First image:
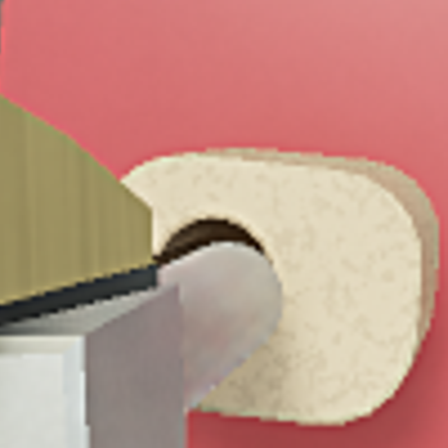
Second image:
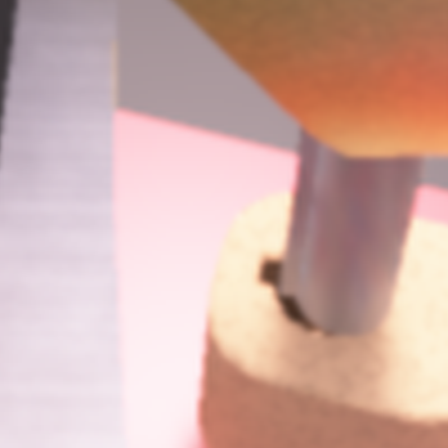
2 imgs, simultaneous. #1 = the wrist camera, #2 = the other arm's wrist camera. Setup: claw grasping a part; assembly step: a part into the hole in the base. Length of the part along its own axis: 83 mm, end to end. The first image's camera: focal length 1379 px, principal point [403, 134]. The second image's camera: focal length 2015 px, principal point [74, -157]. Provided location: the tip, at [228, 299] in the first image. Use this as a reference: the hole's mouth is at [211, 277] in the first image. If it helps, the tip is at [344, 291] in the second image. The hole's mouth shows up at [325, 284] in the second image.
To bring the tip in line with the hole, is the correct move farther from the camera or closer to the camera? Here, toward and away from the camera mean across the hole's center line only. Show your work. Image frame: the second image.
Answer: The second image: tip at [344, 291], hole at [325, 284]
The first image: tip at [228, 299], hole at [211, 277]
Let g be the gap along the axis, d the offset away from the second image's camera, and s the offset to the right in the second image
s ≈ 2.8 mm
In the second image it looks -0.5 mm out along the axis: 0.51 g + 0.86 d - 0.01 s = -0.5
In the first image it looks -0.6 mm out along the axis: 0.26 g - 0.49 d - 0.83 s = -0.6
Solving: g = 2.6 mm, d = -2.1 mm
Final answer: Farther
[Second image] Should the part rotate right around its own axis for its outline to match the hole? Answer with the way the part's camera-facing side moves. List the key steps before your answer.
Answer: Across its tip, its midline runs from [287, 283] to [402, 299]
Matched to the hole, that would run from [288, 277] to [401, 306]
So it's rolled about 7° right
Final answer: No
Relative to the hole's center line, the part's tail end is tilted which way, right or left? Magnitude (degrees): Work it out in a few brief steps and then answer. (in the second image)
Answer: Tip at [344, 291]
30 mm back along its center line: [366, 175]
If it were straight, that would be at [367, 173]
The difference has a component of 0.5 px left
At about 7.82 px/mm, that's 0.5 / 7.82 = 0.1 mm
Its tail end leans asin(0.1 / 30) = 0° that way
Final answer: 0°
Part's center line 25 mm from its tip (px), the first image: [174, 334]
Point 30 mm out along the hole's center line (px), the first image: [143, 312]
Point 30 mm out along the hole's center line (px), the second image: [346, 167]
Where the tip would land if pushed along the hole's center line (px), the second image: [342, 301]
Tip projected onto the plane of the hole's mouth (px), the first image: [232, 296]
